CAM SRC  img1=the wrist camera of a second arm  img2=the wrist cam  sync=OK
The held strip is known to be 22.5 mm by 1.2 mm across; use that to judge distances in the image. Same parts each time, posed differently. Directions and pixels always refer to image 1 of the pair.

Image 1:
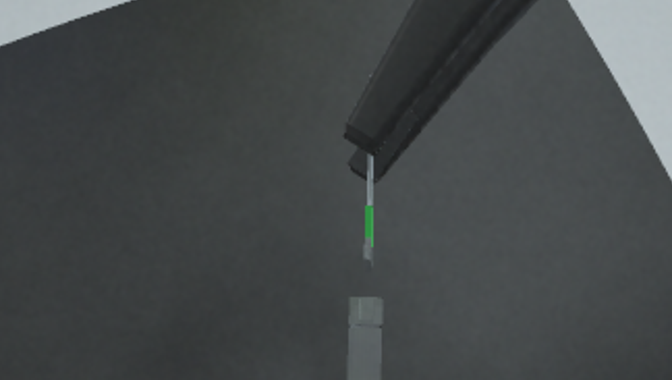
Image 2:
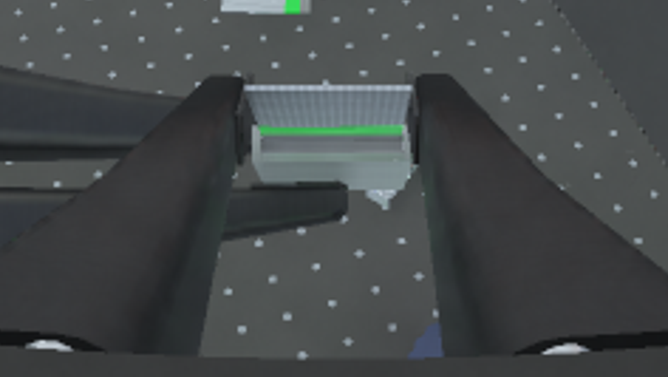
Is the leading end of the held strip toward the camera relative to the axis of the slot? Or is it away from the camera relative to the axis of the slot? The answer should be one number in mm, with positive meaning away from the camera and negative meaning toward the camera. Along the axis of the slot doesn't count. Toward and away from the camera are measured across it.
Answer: 0.0

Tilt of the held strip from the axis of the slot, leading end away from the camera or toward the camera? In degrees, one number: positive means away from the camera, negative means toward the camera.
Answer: 0.0

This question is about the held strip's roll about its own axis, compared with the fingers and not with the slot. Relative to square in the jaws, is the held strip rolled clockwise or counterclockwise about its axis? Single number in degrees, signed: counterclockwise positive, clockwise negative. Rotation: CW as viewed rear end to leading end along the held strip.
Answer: 0.0

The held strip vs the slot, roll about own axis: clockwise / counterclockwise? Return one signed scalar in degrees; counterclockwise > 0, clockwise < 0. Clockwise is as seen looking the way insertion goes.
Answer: 0.0

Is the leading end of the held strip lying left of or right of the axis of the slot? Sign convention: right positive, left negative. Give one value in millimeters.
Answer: 0.0
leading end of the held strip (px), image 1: [368, 265]
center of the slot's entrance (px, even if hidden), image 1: [367, 301]
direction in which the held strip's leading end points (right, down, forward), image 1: [-0.03, 1.00, -0.06]
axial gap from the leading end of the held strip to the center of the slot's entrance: 7.3 mm

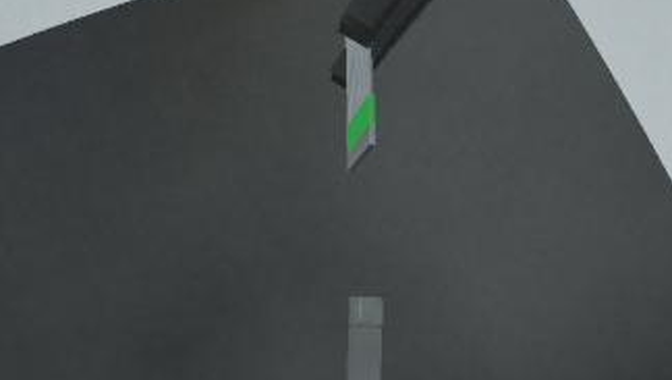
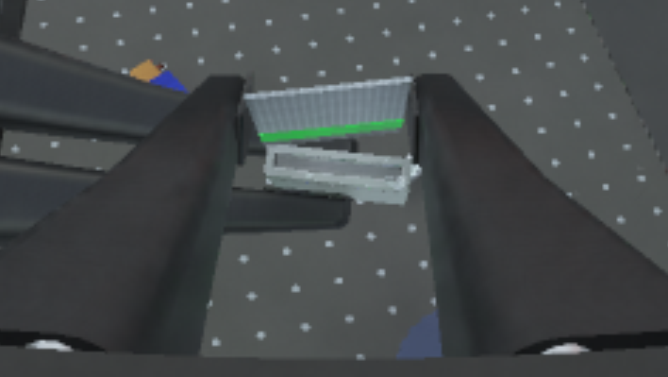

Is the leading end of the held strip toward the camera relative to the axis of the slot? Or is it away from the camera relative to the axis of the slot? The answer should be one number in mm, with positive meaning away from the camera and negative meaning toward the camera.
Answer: -0.5

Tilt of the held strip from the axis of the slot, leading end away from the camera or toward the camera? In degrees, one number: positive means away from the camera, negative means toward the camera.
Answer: -0.9

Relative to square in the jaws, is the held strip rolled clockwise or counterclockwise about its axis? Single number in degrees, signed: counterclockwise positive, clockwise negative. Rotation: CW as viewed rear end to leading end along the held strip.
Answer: 6.0

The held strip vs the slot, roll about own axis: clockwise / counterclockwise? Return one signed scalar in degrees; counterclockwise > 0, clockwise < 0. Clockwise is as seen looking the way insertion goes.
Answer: 12.8

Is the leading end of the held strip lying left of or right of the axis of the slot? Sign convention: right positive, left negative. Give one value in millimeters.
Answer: -2.1
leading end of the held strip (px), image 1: [360, 159]
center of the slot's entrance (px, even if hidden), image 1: [367, 301]
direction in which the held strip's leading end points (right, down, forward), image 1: [0.02, 1.00, -0.08]
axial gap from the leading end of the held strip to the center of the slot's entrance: 28.8 mm
